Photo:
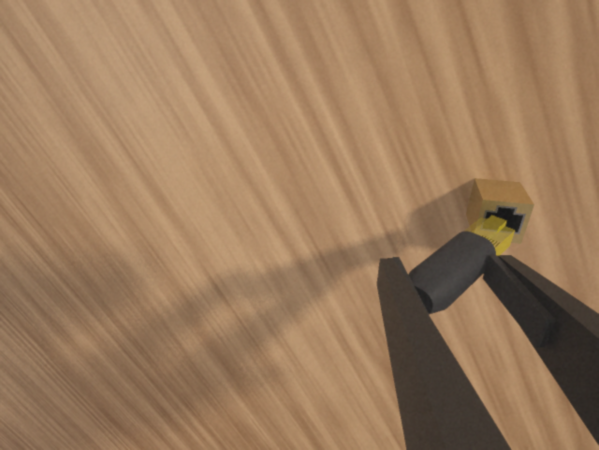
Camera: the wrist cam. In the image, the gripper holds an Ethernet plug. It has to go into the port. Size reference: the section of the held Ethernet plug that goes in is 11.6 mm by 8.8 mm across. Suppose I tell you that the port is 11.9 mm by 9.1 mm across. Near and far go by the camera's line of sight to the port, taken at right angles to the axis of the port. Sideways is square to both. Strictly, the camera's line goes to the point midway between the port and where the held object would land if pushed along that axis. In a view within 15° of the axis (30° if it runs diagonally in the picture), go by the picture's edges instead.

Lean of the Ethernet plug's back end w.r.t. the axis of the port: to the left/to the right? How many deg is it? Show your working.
Tip at (495, 231)
30 mm back along its center line: (451, 269)
If it were straight, that would be at (516, 283)
The difference has a component of 56.0 px to the left
At about 3.66 px/mm, that's 56.0 / 3.66 = 15.3 mm
Its back end leans asin(15.3 / 30) = 31° that way, so its tip points to the right
Answer: Left, 31°
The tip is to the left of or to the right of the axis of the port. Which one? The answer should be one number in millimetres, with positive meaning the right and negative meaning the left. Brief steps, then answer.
Tip at (495, 231), port at (502, 222)
Gap along the axis ≈ 5.3 mm
Pushed straight in, it lands at (492, 223)
Its miss has a component of 9.6 px to the left
Scale that way ≈ 3.1 px/mm
Offset = 9.6 / 3.1 = 3.1 mm
Answer: -3.1
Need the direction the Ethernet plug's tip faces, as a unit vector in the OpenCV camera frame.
[0.74, -0.38, 0.56]
